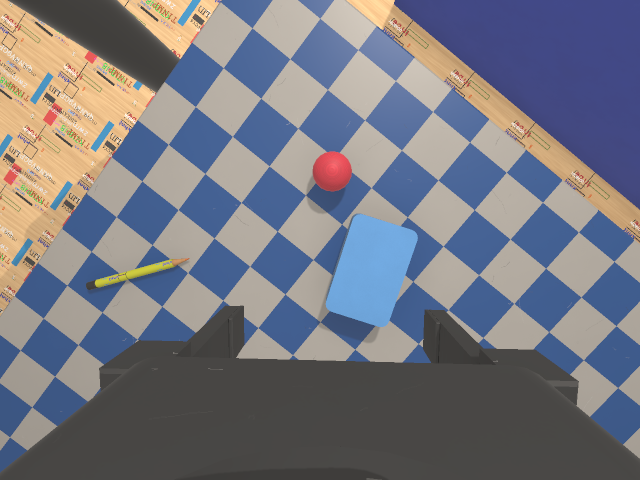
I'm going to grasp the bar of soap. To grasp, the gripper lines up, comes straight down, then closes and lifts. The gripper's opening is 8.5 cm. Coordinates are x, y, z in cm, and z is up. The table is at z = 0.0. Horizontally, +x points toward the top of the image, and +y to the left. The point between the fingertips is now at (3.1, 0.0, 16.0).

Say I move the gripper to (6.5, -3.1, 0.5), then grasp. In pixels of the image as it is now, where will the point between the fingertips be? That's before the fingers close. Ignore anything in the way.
(368, 230)

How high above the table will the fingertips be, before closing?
0.5 cm

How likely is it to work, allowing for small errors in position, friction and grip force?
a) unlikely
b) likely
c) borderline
b
